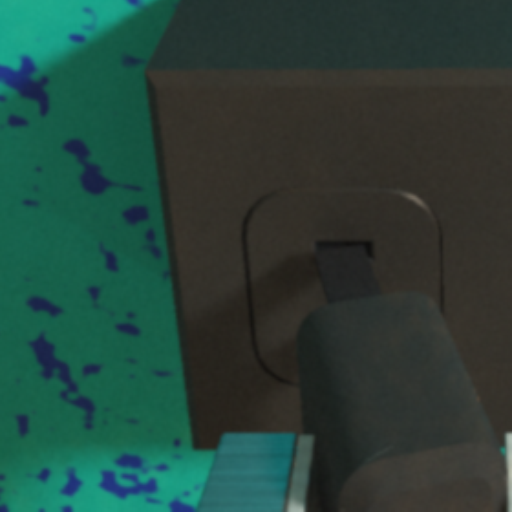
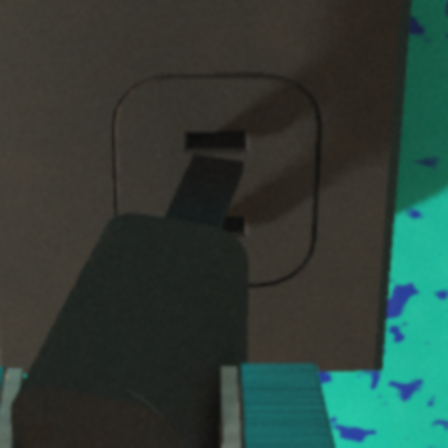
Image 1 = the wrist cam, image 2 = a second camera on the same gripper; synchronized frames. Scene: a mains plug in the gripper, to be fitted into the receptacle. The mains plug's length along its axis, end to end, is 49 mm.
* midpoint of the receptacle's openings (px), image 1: (345, 292)
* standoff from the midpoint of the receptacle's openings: 2.1 mm
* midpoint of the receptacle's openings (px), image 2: (216, 185)
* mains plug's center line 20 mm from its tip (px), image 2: (175, 308)
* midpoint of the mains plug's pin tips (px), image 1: (341, 293)

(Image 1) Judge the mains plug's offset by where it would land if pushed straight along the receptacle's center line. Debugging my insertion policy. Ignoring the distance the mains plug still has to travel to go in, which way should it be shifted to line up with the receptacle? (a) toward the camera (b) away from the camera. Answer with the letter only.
b

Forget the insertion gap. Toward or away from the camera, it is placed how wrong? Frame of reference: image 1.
Too much toward the camera
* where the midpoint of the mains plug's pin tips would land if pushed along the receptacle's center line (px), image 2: (218, 193)
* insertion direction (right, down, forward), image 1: [-0.02, -0.44, 0.90]

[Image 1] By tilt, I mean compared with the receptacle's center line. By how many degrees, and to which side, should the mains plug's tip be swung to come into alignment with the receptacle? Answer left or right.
14.9 degrees, right
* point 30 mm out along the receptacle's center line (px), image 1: (321, 452)
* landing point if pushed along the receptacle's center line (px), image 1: (342, 284)
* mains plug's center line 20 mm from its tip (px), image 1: (371, 387)

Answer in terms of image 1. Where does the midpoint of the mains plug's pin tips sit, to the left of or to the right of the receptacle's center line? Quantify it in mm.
0.5 mm left

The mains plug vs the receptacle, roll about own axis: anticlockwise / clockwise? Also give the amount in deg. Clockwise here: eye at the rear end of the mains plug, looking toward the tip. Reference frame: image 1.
0.0 deg

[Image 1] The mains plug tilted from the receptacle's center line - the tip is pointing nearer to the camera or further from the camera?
further
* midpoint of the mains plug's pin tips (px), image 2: (219, 203)
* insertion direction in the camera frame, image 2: [-0.02, -0.44, 0.90]

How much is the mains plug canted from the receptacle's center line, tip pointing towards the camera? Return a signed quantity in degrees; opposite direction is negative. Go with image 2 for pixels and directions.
1.3

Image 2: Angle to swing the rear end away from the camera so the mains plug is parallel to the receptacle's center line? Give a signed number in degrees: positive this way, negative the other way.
-1.3
